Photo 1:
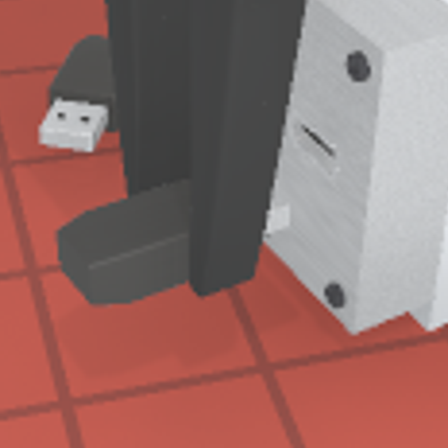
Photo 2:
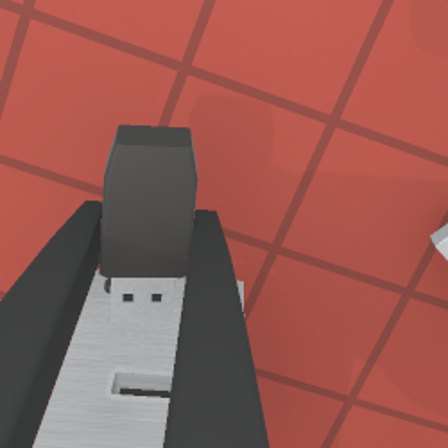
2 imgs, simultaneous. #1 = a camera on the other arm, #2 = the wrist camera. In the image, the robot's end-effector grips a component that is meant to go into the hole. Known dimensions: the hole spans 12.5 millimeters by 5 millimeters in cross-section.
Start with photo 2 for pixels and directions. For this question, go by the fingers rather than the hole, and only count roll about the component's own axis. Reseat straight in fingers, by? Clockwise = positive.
+7°
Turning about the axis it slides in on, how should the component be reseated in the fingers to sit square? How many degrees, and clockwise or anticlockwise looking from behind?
7 degrees clockwise
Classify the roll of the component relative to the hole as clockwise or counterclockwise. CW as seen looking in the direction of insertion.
Counterclockwise
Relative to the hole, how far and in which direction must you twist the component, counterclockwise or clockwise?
Twist it 7° clockwise.
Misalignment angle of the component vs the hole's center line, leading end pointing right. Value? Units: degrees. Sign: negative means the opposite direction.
-1
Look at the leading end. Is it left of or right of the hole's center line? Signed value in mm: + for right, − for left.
-1.9
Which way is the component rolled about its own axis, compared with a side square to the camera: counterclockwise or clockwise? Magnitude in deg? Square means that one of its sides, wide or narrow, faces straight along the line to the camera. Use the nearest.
1° counterclockwise
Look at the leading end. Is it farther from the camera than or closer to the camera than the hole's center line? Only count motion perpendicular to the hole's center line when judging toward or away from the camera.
Farther
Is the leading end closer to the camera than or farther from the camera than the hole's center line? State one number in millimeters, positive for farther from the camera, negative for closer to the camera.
7.0
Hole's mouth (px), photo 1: [313, 145]
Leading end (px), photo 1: [272, 200]
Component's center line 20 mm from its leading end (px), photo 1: [172, 234]
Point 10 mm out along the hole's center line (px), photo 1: [266, 161]
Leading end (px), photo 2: [141, 314]
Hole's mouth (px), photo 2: [146, 385]
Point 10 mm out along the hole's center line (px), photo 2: [149, 341]
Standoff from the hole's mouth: 10.0 mm
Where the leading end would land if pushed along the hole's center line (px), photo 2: [138, 356]
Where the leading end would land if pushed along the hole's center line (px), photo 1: [319, 184]
